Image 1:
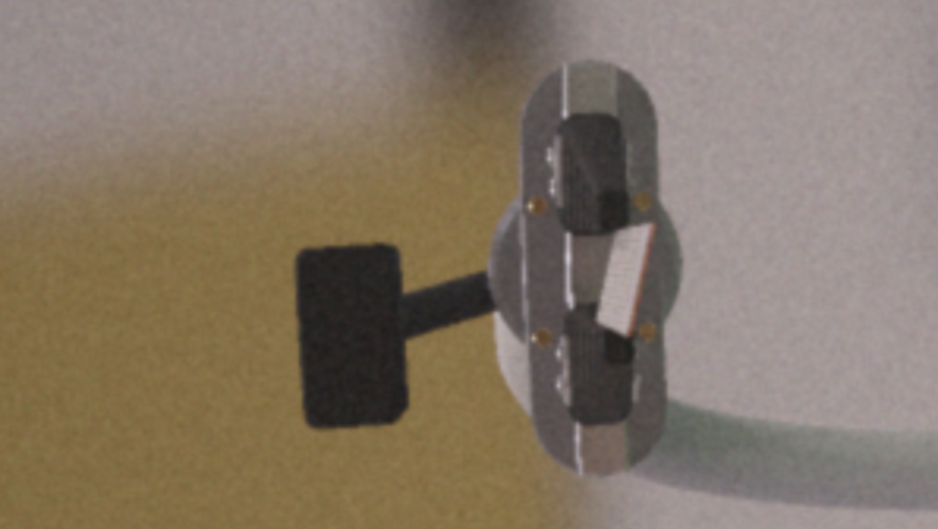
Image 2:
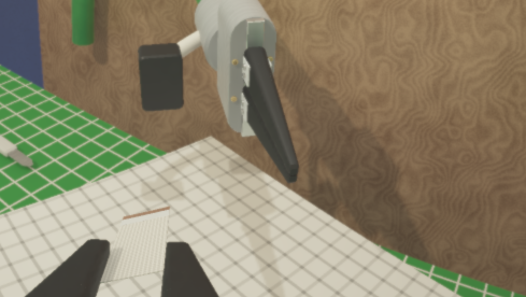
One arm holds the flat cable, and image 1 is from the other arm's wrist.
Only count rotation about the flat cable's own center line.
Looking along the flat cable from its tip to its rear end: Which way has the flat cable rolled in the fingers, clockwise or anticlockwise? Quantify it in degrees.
Clockwise, 15 degrees
